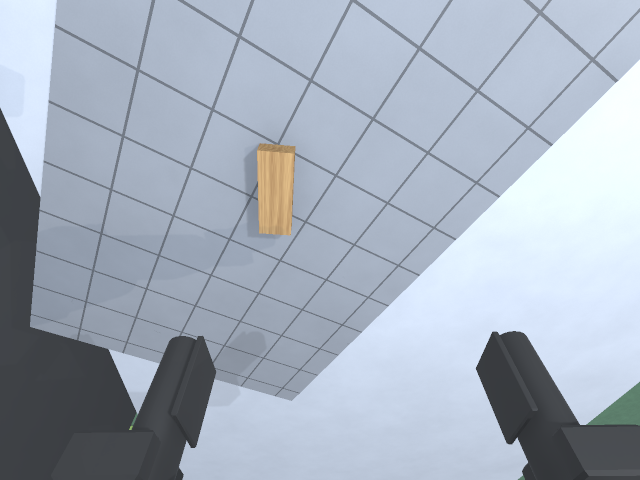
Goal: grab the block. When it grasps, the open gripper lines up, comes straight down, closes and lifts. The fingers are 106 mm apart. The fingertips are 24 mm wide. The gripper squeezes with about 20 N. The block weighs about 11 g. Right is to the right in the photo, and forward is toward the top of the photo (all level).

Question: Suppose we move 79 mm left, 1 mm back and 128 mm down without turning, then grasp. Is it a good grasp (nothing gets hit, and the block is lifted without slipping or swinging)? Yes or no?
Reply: Yes

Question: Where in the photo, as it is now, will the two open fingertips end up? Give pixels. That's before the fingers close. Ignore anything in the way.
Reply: [146, 195] and [297, 192]
